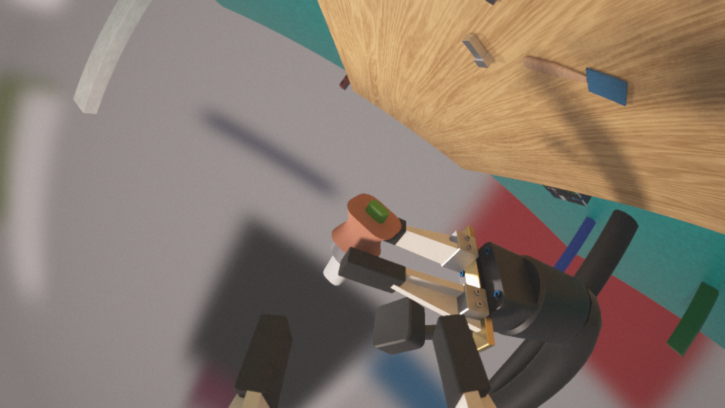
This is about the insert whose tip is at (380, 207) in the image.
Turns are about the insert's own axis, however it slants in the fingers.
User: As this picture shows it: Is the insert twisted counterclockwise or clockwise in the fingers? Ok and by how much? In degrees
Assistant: clockwise, 30.6°

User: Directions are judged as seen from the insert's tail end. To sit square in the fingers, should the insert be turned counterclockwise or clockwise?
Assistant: clockwise

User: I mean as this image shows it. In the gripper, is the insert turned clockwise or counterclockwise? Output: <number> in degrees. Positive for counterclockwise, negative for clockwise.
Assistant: -30.6

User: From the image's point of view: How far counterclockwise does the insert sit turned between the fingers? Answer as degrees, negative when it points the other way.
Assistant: -30.6

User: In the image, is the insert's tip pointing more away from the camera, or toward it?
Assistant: toward
